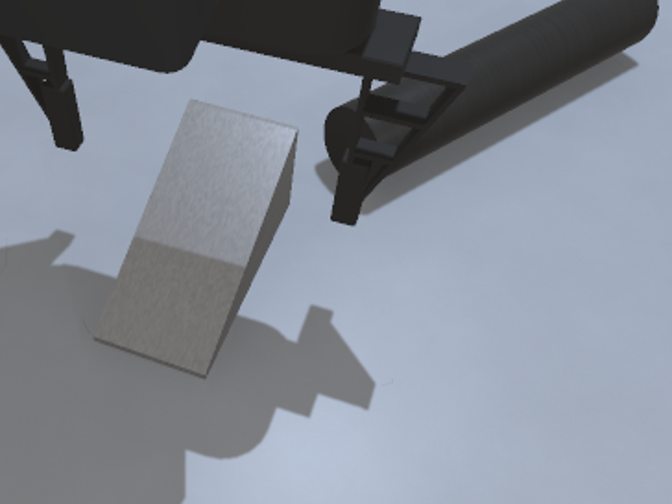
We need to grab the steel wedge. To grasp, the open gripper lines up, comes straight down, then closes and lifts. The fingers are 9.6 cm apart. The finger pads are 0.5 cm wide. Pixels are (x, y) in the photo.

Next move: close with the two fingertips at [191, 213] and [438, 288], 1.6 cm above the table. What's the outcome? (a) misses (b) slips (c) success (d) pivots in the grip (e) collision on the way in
e
